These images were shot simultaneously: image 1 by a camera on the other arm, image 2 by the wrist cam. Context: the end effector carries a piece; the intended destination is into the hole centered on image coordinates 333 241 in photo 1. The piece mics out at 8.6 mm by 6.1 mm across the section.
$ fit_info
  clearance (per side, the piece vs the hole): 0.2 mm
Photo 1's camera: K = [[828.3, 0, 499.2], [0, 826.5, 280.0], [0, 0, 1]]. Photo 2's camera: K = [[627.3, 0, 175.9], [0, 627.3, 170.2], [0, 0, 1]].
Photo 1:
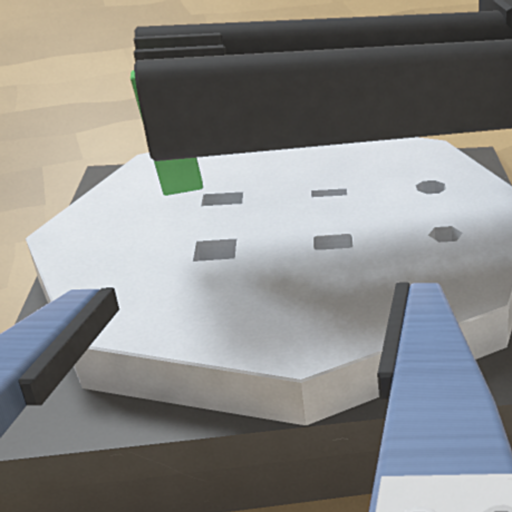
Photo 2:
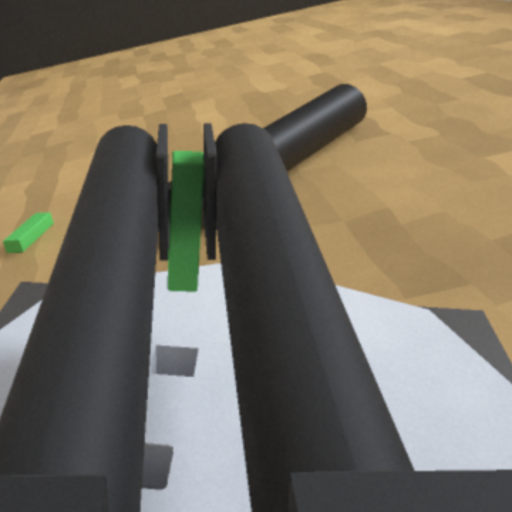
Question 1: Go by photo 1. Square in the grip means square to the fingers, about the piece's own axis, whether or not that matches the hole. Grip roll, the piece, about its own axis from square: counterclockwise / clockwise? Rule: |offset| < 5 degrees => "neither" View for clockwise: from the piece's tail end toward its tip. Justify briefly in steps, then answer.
Across its tip, its midline runs from (163, 191) to (203, 184)
Square in the fingers, that would run from (163, 191) to (203, 184)
So it's rolled about 0°
So: neither
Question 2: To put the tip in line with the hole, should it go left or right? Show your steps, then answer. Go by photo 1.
Tip at (183, 188), hole at (333, 241)
Gap along the axis ≈ 15.8 mm
Pushed straight in, it lands at (194, 248)
Its miss has a component of 138.5 px left
Scale that way ≈ 4.37 px/mm
Offset = 138.5 / 4.37 = 31.7 mm
So: Right
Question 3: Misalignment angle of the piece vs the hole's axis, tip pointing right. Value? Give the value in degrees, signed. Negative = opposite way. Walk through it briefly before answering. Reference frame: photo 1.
Tip at (183, 188)
10 mm back along its center line: (172, 146)
If it were straight, that would be at (175, 146)
The difference has a component of 3.6 px left
At about 4.9 px/mm, that's 3.6 / 4.9 = 0.7 mm
Its tail end leans asin(0.7 / 10) = 4° that way, so its tip points right
So: 4
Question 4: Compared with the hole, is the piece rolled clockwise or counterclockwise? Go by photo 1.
Counterclockwise
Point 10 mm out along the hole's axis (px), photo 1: (330, 204)
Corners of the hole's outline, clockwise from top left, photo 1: (313, 236), (351, 233), (353, 247), (314, 250)
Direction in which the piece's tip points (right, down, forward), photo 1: [0.04, 0.85, 0.52]
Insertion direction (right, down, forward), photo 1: [-0.04, 0.84, 0.55]
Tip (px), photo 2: (182, 282)
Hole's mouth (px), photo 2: (150, 465)
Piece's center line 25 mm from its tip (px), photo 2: (187, 164)
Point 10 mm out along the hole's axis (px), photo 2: (148, 417)
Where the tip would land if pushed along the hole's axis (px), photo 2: (183, 346)
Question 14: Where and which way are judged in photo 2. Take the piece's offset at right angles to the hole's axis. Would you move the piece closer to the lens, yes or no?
Yes
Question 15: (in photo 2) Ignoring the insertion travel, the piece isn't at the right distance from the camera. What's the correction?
Bring it closer to the camera.
